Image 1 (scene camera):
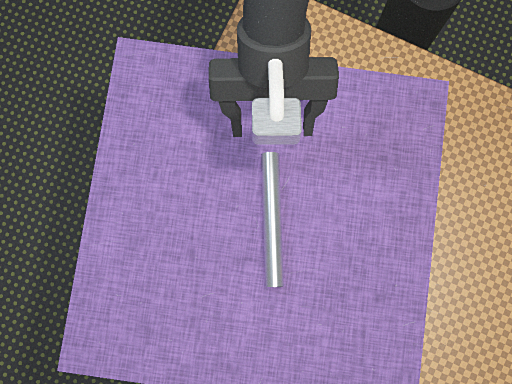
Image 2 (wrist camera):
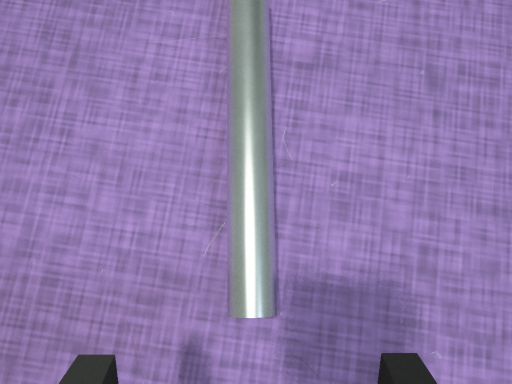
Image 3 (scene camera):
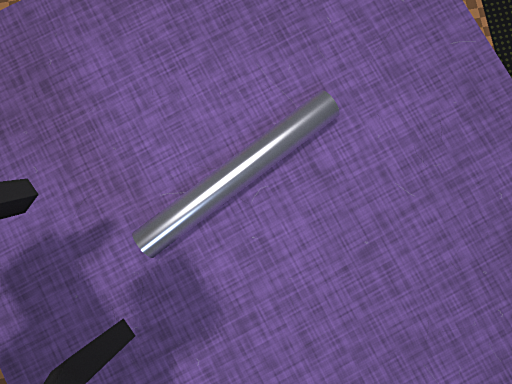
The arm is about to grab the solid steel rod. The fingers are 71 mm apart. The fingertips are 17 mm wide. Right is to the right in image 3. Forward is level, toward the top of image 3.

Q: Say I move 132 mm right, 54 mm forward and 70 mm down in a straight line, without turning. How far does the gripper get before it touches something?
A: About 139 mm
